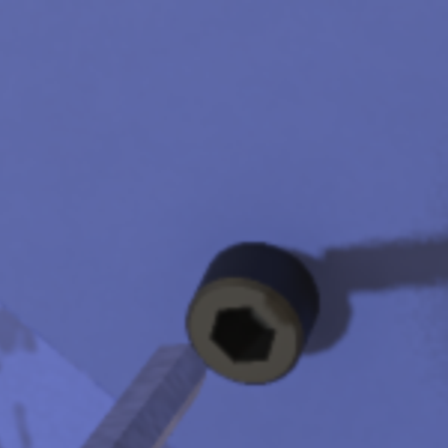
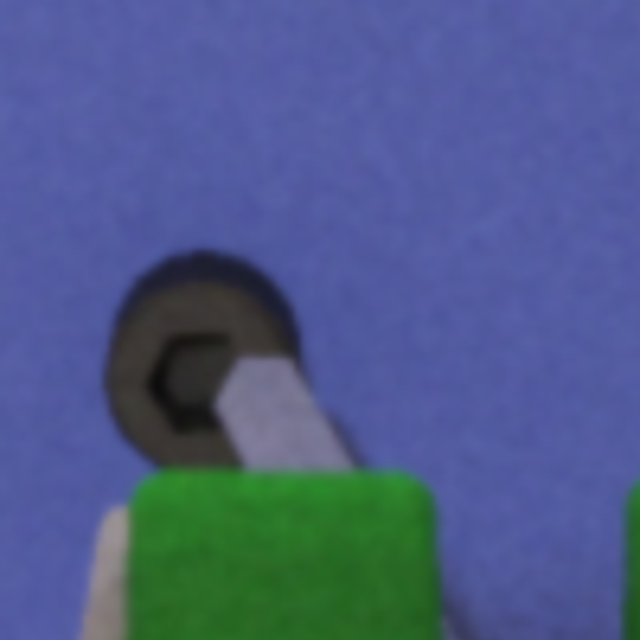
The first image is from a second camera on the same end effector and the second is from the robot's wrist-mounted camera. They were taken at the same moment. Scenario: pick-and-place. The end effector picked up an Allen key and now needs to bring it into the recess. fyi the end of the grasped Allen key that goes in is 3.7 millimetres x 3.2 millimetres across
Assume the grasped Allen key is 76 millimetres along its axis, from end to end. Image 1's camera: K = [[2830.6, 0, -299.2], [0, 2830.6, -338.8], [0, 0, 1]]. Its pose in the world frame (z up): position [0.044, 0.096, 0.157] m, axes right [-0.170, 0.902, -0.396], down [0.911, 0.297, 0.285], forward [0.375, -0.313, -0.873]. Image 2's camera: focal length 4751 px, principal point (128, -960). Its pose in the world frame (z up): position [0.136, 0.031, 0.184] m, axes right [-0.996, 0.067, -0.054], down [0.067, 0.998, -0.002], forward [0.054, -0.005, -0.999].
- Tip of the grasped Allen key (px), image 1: (180, 368)
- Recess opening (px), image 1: (242, 334)
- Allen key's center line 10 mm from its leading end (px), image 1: (135, 429)
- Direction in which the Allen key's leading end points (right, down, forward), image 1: [0.41, -0.13, 0.90]
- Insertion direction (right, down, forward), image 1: [0.40, -0.29, 0.87]
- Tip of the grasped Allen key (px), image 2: (263, 401)
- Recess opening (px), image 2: (200, 383)
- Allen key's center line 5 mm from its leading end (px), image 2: (280, 431)
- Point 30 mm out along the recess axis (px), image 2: (165, 637)
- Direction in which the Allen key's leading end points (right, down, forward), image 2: [-0.09, 0.07, 0.99]
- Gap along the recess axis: 10.6 mm
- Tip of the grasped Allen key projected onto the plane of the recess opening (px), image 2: (270, 324)
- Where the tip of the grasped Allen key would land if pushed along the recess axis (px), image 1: (221, 285)

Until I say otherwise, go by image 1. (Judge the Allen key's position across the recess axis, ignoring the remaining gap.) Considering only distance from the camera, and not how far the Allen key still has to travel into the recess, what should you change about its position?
Move it farther from the camera

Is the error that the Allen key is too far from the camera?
No

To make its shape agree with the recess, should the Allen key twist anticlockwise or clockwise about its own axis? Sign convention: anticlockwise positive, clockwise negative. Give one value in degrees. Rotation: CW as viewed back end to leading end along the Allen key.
+3

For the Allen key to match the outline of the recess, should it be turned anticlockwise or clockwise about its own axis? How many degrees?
Anticlockwise, 3°

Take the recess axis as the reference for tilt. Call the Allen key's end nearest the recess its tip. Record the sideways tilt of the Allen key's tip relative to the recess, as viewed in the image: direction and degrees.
Right, 4°

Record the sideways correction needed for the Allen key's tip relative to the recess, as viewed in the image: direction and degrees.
Left, 4°

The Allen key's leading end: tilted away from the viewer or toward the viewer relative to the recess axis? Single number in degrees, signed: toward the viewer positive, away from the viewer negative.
-8

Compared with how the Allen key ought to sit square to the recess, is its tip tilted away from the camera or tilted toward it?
Away from the camera
